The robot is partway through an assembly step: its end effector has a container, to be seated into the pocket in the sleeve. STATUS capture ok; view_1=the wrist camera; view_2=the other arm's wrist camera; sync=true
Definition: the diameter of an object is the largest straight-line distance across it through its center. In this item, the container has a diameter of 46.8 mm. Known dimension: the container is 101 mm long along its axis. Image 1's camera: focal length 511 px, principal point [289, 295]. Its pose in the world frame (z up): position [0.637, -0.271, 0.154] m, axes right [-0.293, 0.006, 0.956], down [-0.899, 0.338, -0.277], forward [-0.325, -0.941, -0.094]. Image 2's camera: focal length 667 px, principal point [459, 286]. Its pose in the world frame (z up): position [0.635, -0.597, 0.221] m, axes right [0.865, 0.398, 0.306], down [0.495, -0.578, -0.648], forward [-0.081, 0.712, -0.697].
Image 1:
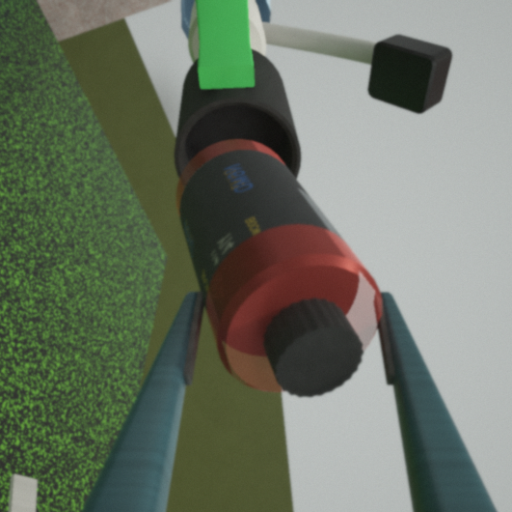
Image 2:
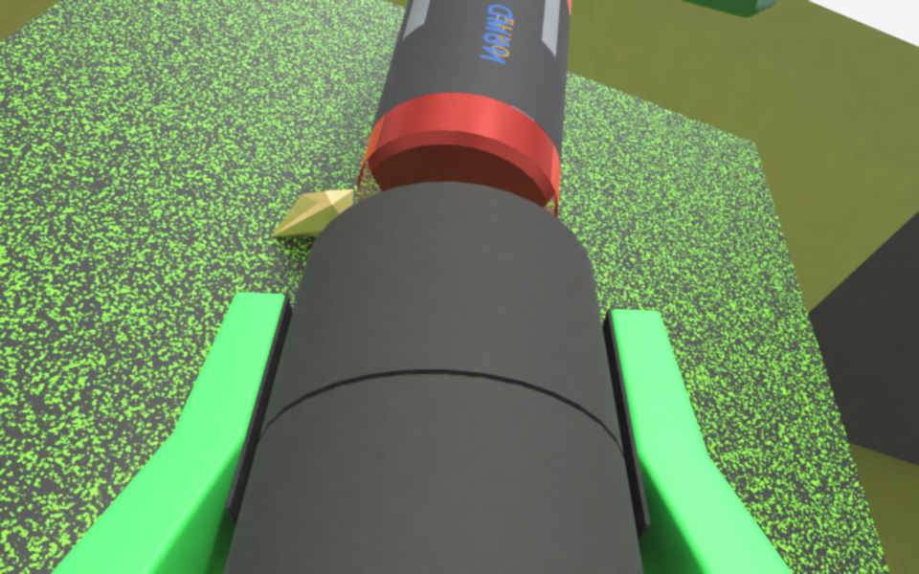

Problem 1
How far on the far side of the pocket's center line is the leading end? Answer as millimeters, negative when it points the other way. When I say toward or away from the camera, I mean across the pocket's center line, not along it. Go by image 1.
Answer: -1

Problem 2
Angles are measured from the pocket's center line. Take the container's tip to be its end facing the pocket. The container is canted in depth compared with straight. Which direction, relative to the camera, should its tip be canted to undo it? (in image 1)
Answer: Toward the camera

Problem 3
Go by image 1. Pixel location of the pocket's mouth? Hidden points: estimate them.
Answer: [238, 161]

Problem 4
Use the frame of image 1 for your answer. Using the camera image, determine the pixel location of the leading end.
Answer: [234, 195]

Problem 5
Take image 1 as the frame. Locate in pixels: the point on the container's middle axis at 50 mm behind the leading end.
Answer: [266, 259]

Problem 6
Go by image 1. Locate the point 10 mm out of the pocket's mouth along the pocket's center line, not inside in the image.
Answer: [239, 172]

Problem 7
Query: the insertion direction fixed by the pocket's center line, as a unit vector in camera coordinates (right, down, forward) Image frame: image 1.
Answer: [-0.11, -0.67, 0.74]

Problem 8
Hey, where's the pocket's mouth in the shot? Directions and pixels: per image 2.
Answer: [448, 298]

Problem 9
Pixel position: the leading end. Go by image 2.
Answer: [455, 212]

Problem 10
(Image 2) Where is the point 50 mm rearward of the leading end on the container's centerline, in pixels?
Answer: [479, 70]

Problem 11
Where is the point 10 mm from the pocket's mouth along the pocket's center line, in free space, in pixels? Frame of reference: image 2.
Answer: [450, 262]

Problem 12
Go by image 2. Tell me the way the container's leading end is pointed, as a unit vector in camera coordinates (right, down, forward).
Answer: [-0.13, 0.83, -0.54]

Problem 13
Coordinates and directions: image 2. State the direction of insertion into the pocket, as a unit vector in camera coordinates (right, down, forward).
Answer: [-0.02, 0.72, -0.70]

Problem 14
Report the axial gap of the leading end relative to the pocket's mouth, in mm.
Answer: 30 mm

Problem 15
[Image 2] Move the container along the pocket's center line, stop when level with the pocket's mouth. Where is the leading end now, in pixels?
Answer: [451, 307]

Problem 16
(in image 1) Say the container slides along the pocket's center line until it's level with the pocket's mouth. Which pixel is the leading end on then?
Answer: [232, 160]

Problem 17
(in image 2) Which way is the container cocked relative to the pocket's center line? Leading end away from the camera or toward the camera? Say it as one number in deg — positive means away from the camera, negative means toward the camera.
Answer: 11.2
